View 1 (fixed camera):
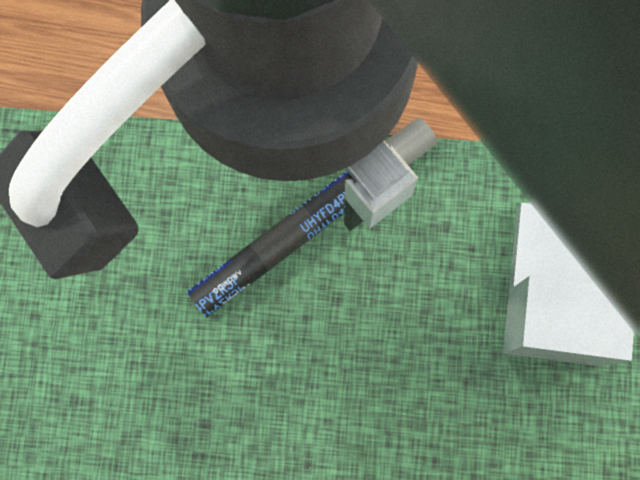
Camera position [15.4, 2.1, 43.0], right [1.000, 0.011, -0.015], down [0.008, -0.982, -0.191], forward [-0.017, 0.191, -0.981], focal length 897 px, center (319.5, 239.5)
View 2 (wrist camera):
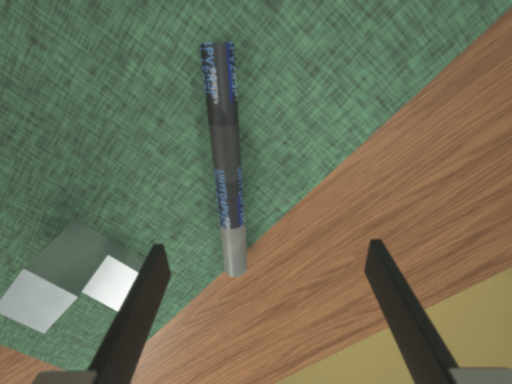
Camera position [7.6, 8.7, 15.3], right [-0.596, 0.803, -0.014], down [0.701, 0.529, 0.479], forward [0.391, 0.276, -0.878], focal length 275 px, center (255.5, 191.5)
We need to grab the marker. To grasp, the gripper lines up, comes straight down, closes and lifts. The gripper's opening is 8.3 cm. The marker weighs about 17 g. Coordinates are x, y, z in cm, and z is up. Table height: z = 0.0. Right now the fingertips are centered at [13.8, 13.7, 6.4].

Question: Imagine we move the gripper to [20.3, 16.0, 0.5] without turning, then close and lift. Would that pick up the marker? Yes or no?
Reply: Yes

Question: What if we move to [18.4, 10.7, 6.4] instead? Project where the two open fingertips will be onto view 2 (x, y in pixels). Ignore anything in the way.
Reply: [62, 289] and [243, 286]

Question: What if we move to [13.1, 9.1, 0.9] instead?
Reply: [128, 141] and [281, 136]

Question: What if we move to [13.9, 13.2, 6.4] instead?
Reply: [157, 255] and [357, 251]

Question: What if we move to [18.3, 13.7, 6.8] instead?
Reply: [121, 321] and [296, 319]
